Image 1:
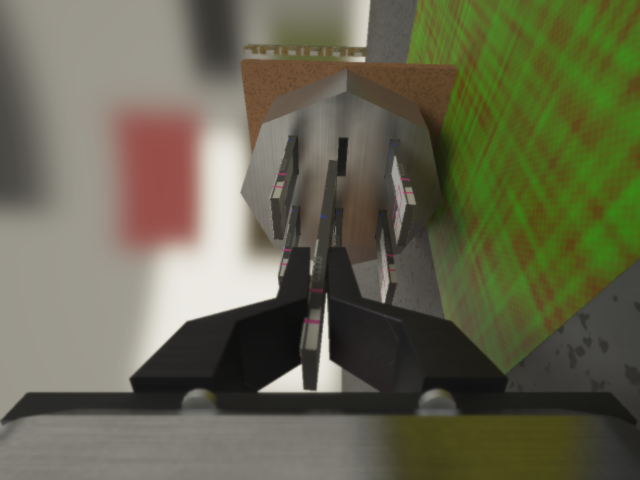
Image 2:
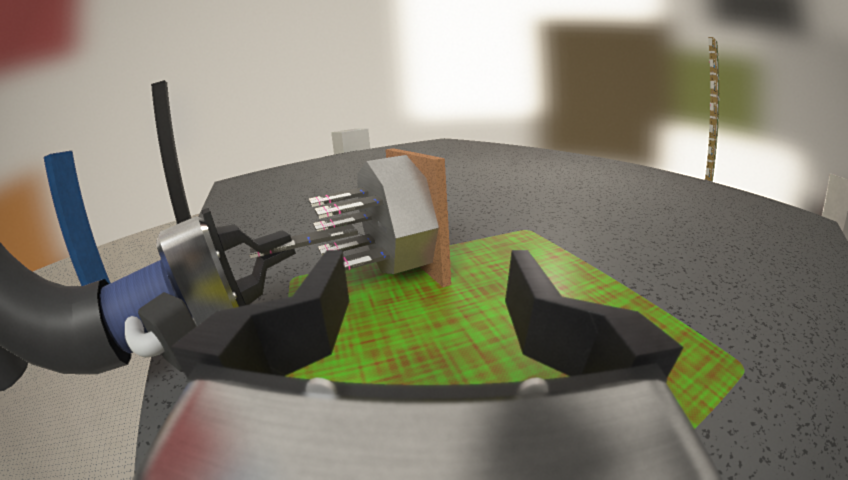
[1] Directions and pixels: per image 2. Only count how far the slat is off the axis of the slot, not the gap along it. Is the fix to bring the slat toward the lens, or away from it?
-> Away from the lens, 2.3 mm.
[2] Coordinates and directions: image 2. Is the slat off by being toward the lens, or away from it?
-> Toward the lens, 2.3 mm.
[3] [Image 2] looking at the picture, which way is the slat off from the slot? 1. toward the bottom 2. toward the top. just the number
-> 2
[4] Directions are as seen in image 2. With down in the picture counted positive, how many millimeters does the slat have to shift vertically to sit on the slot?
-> 3.4 mm
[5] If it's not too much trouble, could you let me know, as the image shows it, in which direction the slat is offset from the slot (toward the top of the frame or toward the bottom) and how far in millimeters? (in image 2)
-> Toward the top of the frame, 3.4 mm
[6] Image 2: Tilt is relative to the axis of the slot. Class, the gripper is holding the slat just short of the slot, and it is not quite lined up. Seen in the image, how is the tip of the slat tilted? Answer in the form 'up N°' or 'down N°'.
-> down 1.7°
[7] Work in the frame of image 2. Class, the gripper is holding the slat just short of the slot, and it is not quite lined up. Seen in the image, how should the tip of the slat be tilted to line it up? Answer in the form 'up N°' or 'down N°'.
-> up 1.7°
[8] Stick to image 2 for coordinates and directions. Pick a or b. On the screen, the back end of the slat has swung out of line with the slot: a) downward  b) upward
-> b
